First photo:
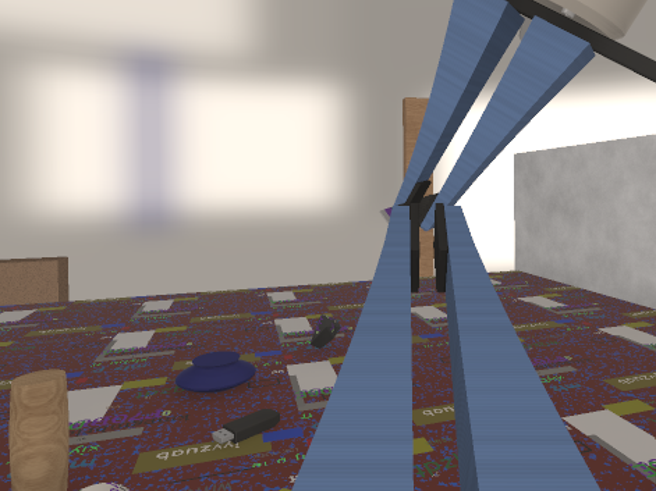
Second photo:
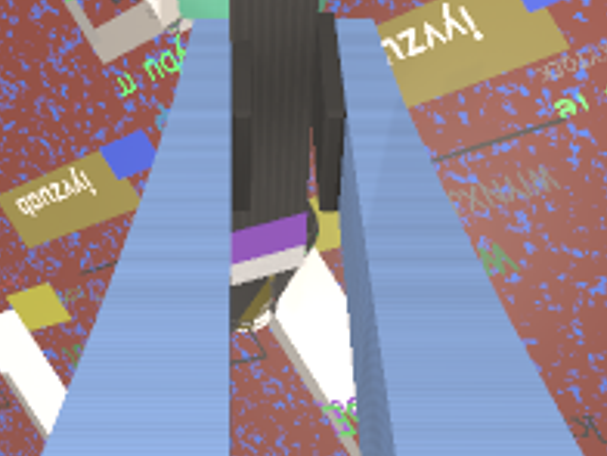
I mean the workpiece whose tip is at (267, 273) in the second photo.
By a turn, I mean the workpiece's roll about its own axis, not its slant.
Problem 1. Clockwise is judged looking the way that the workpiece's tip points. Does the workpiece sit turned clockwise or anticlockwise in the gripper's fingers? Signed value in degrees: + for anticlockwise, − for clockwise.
+20
